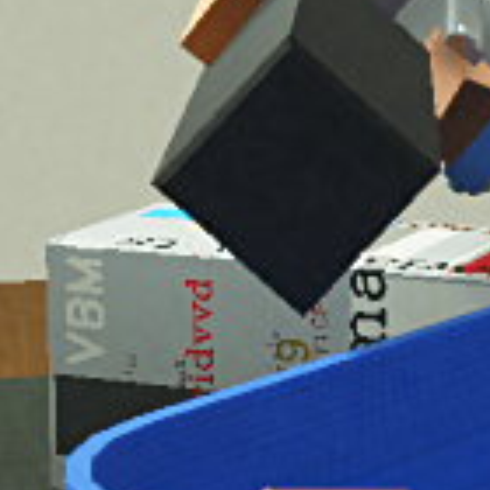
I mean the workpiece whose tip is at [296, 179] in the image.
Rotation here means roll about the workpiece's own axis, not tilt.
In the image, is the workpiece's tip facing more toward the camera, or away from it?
Toward

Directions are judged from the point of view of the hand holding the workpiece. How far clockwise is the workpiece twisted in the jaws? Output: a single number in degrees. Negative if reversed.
-4.2

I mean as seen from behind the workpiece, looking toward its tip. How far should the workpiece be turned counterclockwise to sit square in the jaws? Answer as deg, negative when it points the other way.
-4.2

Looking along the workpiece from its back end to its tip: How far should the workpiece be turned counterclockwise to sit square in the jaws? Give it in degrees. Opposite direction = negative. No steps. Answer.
-4.2
